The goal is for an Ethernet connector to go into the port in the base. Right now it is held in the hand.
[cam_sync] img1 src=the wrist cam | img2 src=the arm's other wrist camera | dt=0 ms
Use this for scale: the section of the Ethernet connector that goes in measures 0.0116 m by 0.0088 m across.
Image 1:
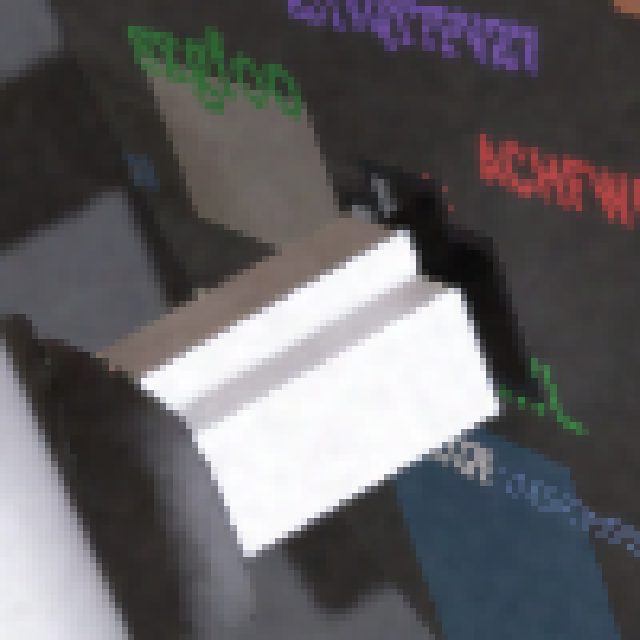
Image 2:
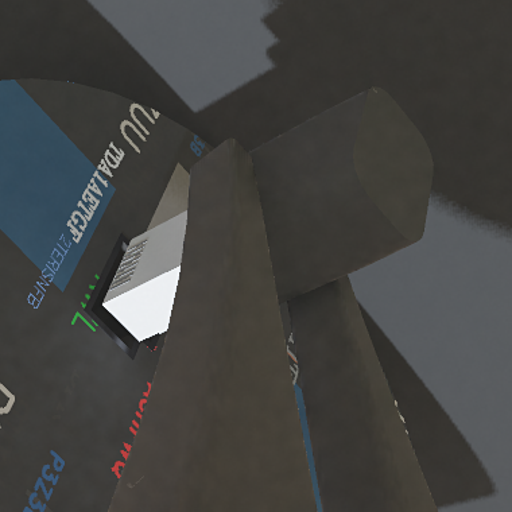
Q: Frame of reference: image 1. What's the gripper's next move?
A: Move the Ethernet connector 0.07 cm up in the image. Then push it straight in.
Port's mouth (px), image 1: (437, 291)
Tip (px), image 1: (413, 319)
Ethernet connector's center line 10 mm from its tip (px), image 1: (240, 417)
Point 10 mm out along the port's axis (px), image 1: (266, 386)
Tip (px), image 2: (133, 290)
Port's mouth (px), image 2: (126, 294)
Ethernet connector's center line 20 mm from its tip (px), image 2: (261, 227)
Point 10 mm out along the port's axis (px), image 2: (187, 267)
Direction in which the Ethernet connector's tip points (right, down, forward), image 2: [-0.72, 0.39, 0.58]
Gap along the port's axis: 0.19 cm
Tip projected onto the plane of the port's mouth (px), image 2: (123, 294)
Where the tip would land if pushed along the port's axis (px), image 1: (445, 302)
